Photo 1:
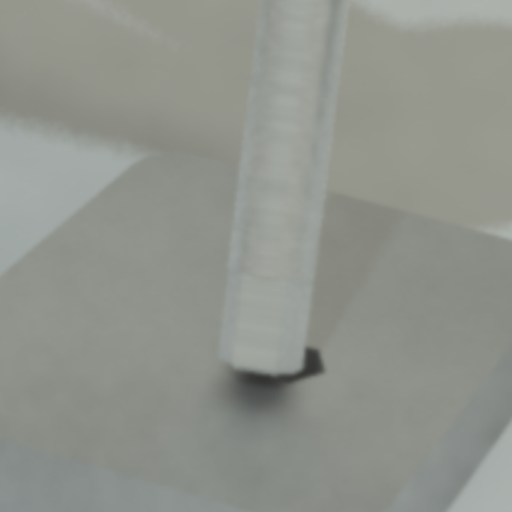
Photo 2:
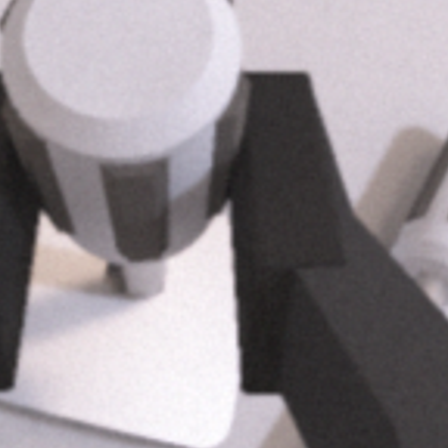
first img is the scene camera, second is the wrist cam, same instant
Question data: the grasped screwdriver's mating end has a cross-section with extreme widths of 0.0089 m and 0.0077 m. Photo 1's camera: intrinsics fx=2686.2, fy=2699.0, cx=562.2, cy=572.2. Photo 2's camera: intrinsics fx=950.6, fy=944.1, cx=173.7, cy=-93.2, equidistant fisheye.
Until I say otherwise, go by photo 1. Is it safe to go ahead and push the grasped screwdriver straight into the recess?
Not yet. Tilt the grasped screwdriver's rear end 20° towards the camera, pivoting on its leading end. Twist it 11° clockwise, as seen from its rear end. Shift the grasped screwdriver 2 mm right and 4 mm away from the camera. Then slide it straight in.
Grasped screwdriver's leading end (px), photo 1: (259, 367)
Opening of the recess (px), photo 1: (283, 360)
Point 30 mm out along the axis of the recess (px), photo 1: (307, 96)
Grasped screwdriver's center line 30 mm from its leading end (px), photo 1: (295, 76)
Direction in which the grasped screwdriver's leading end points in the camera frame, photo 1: [-0.15, 0.96, 0.22]
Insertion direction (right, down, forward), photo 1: [-0.14, 0.83, 0.54]
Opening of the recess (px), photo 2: (124, 274)
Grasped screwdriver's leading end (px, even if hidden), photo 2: (146, 282)
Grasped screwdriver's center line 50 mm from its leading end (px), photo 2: (138, 213)
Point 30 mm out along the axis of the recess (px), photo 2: (171, 235)
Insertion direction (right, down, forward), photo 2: [-0.34, 0.57, 0.75]
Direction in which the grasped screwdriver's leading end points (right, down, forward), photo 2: [0.00, 0.59, 0.81]
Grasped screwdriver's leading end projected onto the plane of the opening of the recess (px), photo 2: (144, 283)
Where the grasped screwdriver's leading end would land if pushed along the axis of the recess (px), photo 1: (258, 378)

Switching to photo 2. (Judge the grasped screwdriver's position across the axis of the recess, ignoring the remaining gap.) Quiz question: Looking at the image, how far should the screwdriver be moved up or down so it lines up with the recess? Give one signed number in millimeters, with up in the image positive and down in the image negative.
+2 mm

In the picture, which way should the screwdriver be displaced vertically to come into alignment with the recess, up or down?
Up
